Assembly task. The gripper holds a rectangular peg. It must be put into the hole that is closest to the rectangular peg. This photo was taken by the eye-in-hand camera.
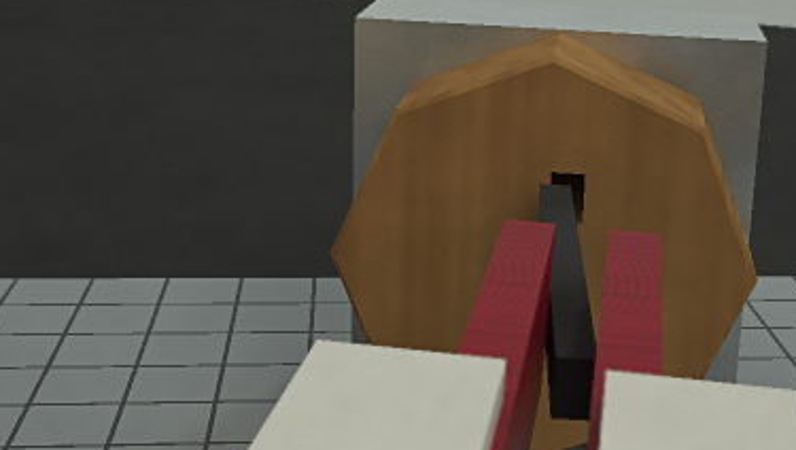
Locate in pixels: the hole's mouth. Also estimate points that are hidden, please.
(566, 198)
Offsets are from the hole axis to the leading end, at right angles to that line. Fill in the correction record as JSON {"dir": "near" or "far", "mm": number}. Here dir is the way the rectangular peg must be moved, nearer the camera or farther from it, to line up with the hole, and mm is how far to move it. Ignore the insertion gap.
{"dir": "near", "mm": 1.2}
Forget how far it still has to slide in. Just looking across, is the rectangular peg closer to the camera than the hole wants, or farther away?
farther away
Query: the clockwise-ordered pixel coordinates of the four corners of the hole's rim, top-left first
(550, 172), (585, 174), (582, 224), (548, 221)
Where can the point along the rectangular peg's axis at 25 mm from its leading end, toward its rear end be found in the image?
(560, 265)
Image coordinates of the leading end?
(553, 207)
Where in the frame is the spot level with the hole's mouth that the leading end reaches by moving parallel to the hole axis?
(554, 203)
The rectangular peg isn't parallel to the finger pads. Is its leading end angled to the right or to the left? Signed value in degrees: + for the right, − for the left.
-6.2
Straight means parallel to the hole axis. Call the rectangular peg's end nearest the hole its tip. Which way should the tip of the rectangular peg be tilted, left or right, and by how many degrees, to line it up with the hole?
Right, 5.1 degrees
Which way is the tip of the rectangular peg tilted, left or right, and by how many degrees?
Left, 5.1 degrees
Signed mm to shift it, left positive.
-1.7 mm
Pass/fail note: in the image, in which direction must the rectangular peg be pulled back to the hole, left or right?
Right
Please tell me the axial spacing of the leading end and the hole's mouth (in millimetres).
2.0 mm
